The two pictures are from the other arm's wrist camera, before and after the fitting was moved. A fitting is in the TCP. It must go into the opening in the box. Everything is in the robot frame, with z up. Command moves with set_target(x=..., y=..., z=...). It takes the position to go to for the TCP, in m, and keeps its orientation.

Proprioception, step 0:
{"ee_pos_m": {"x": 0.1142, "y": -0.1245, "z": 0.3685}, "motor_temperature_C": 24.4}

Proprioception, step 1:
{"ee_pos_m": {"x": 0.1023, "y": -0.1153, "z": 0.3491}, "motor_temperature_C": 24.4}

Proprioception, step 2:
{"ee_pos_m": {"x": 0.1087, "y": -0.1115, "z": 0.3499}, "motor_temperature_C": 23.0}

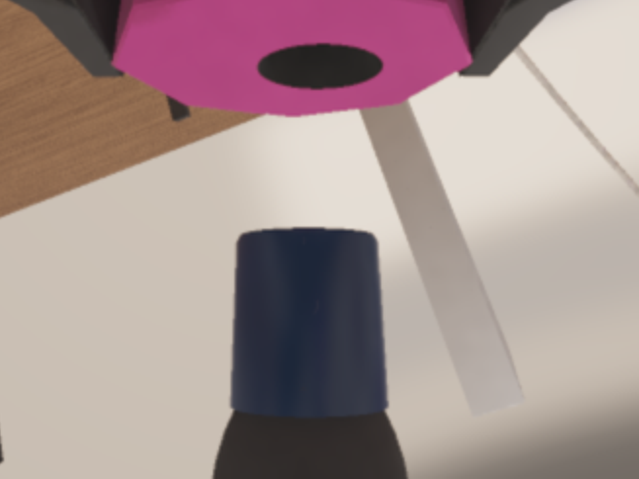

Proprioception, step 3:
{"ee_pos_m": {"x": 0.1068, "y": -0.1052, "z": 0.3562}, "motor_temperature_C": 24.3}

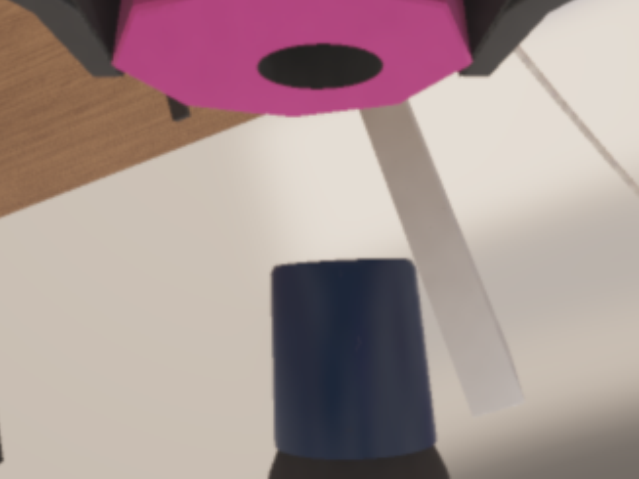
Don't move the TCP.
set_target(x=0.1068, y=-0.1052, z=0.3562)

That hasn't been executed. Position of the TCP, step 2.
{"x": 0.1087, "y": -0.1115, "z": 0.3499}
